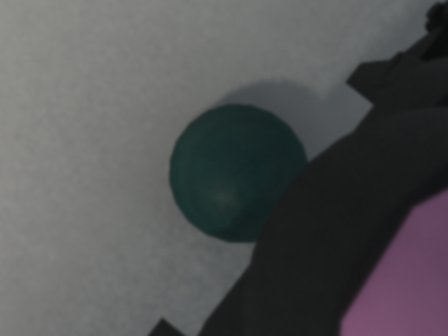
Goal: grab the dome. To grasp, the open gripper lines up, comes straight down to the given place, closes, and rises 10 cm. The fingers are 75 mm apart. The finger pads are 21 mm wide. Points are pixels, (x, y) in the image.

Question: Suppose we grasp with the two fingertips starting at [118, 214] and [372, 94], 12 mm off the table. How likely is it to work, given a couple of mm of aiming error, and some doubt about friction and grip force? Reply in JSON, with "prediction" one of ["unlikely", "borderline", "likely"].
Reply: {"prediction": "borderline"}
